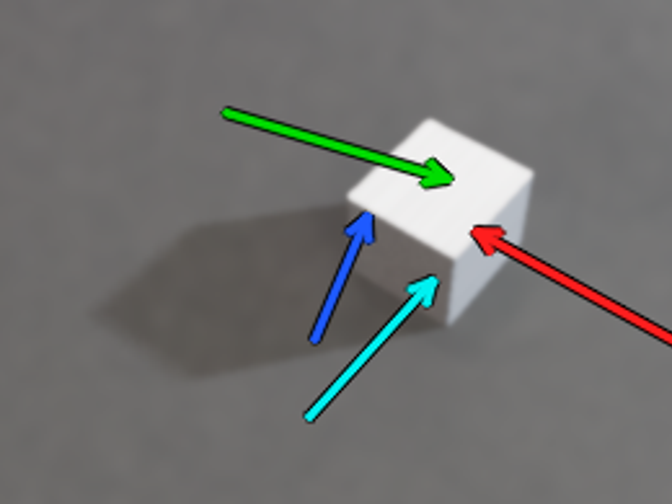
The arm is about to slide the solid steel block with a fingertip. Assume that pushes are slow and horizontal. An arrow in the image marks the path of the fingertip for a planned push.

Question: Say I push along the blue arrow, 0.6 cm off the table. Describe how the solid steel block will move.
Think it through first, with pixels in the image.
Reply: The push goes from (314, 339) to (367, 216).
In the image, it goes mostly up.
The center of mass is at (438, 221). Projected to the push's height, it's at (437, 234).
The push's line passes left of the center of mass.
Pushing up, left of the center of mass, turns it clockwise.
Answer: It slides, and turns clockwise by about 30° (seen from above).
